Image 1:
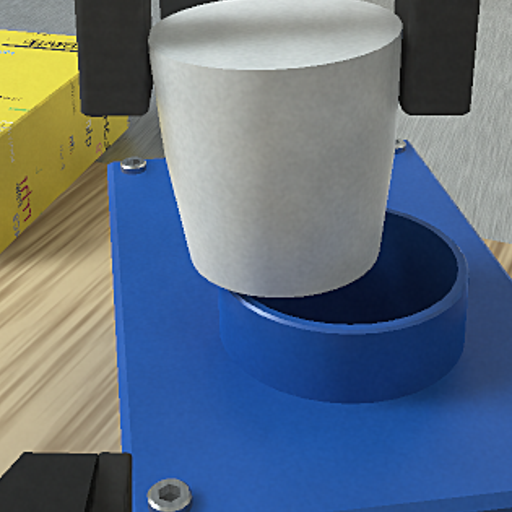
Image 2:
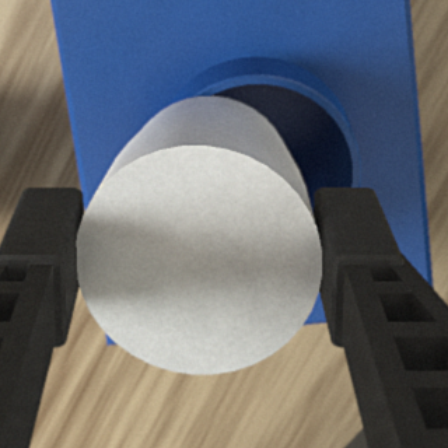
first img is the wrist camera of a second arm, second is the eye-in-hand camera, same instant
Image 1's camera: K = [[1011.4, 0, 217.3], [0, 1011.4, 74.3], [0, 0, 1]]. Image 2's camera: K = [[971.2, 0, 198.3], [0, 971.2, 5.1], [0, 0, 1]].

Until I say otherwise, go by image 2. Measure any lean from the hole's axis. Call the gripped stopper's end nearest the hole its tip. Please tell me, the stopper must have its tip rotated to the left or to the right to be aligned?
To the left.

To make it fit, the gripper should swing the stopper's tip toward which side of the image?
Left

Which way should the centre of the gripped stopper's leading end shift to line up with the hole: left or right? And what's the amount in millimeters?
8.5 mm right

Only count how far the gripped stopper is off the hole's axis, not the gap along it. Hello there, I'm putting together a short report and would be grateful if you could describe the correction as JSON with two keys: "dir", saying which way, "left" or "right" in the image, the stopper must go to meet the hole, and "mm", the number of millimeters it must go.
{"dir": "right", "mm": 8.5}

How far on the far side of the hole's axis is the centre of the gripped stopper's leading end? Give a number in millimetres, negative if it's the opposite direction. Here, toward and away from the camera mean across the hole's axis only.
-1.4

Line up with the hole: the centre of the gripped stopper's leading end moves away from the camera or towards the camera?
Away
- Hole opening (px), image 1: (341, 258)
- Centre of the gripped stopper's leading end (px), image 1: (284, 246)
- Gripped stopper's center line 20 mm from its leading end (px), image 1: (278, 124)
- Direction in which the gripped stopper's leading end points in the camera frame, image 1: [0.06, 0.94, 0.33]
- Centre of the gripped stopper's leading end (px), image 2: (209, 172)
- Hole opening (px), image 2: (257, 174)
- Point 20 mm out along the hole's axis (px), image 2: (262, 224)
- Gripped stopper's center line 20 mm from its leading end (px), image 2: (203, 220)
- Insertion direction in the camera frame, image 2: [0.02, -0.22, 0.97]
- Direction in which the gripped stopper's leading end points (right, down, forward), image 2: [0.06, -0.21, 0.98]
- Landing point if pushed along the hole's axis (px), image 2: (209, 169)
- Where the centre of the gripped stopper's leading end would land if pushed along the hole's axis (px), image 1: (284, 256)

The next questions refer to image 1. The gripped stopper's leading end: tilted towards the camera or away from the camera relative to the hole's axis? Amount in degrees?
0.7° towards
